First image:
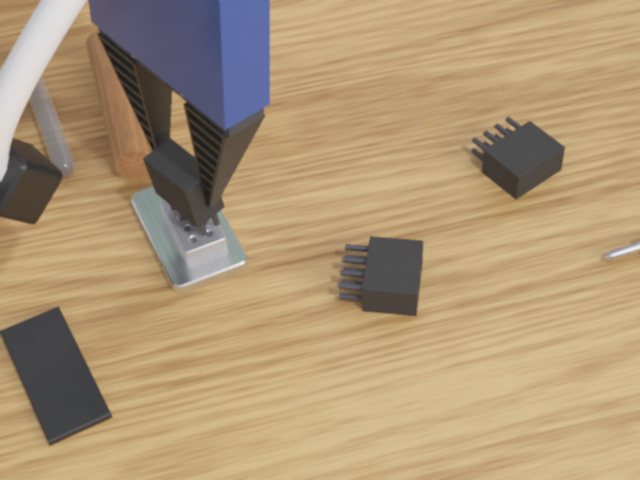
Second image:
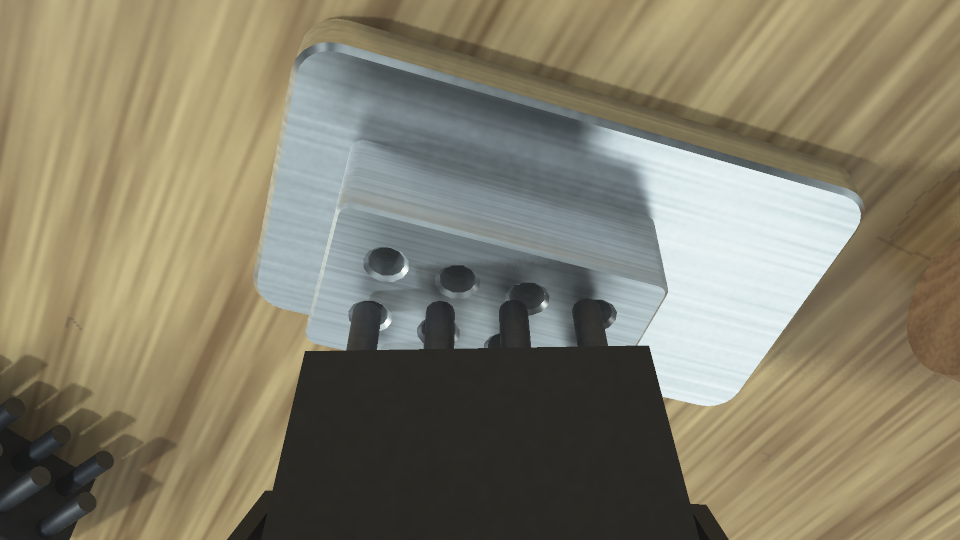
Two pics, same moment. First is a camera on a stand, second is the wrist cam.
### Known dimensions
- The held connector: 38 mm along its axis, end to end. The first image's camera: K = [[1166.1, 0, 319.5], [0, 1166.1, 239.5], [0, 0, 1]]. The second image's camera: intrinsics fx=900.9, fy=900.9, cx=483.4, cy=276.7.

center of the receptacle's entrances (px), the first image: [192, 219]
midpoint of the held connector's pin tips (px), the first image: [195, 215]
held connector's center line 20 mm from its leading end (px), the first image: [186, 189]
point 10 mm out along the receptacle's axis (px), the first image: [189, 206]
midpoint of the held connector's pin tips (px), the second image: [477, 340]
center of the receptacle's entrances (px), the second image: [481, 316]
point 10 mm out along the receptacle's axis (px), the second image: [480, 381]
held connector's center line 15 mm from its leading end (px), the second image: [478, 436]
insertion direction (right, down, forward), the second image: [0.02, -0.65, 0.76]
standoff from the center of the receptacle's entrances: 2.1 mm
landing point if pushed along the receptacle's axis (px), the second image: [477, 327]
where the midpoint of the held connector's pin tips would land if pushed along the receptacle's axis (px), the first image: [195, 218]
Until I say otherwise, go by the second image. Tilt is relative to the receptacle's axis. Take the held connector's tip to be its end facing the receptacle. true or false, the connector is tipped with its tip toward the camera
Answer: false
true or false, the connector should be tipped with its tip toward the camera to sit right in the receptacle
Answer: true
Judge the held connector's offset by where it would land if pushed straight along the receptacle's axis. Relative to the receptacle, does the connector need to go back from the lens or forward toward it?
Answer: Forward toward the lens, 1.8 mm.
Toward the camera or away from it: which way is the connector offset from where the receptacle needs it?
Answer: Away
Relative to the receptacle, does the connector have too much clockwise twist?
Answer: No.
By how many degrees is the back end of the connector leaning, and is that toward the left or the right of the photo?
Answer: 2°, toward the right.
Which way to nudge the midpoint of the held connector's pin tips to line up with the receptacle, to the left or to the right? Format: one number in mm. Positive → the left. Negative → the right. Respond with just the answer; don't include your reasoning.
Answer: -0.4
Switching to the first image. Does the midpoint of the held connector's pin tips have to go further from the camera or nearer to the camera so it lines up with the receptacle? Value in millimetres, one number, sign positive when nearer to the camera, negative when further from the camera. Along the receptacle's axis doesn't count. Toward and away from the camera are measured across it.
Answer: 0.5
